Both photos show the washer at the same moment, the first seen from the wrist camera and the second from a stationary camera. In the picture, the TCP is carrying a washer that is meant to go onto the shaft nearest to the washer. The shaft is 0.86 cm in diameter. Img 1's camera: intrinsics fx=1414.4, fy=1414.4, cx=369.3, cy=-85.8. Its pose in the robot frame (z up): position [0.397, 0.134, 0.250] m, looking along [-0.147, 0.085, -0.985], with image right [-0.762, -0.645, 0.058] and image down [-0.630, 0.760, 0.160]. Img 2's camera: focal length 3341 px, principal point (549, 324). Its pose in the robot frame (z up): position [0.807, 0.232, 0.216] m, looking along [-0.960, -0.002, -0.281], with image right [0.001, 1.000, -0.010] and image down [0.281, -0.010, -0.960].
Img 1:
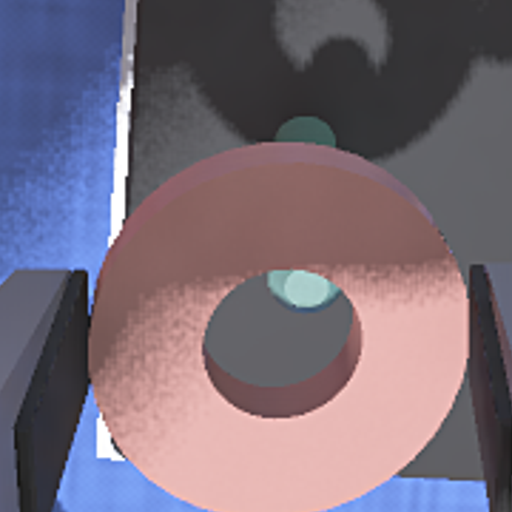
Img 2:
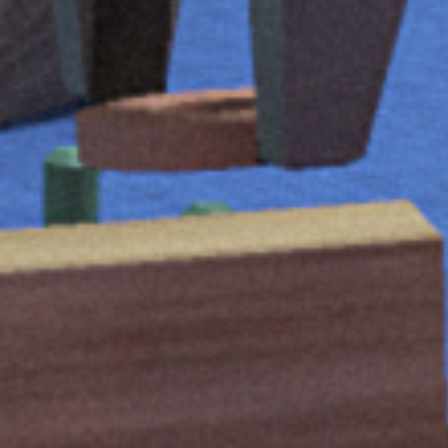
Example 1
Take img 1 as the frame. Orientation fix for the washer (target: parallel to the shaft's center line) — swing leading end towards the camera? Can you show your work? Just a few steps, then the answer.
If it were straight, the washer would be seen about 30° from end-on
It's seen about 27° from end-on
Its rear end leans 30 - 27 = 3° towards the camera, so its leading end points away from the camera
=> Yes

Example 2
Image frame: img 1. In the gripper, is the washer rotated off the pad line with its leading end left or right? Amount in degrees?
8 deg left

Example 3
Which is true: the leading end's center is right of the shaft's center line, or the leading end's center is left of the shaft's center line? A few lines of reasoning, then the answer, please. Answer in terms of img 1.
Leading end at (277, 315), shaft at (306, 287)
Gap along the axis ≈ 8.2 mm
Pushed straight on, it lands at (278, 277)
Its miss has a component of 28.5 px left
Scale that way ≈ 9.03 px/mm
Offset = 28.5 / 9.03 = 3.2 mm
=> Left

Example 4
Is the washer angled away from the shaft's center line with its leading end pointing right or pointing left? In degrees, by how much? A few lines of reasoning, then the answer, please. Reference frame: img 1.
Leading end at (277, 315)
10 mm back along its center line: (286, 362)
If it were straight, that would be at (275, 368)
The difference has a component of 10.9 px right
At about 10.2 px/mm, that's 10.9 / 10.2 = 1.1 mm
Its rear end leans asin(1.1 / 10) = 6° that way, so its leading end points left
=> 6 deg left

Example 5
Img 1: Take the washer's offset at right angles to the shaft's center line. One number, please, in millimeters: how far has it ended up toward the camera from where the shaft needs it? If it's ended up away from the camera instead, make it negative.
+1.2 mm
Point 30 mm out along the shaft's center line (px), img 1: (308, 453)
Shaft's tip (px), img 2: (210, 204)
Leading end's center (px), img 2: (217, 151)
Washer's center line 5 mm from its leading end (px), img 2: (215, 115)
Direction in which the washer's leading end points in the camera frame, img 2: [0.06, 0.98, 0.19]
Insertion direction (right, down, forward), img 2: [-0.06, 0.97, 0.23]
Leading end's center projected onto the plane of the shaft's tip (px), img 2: (215, 209)

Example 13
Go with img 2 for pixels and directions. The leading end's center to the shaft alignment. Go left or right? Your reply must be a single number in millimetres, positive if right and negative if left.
-0.8

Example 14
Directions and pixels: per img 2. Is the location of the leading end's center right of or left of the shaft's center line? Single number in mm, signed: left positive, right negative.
-0.8
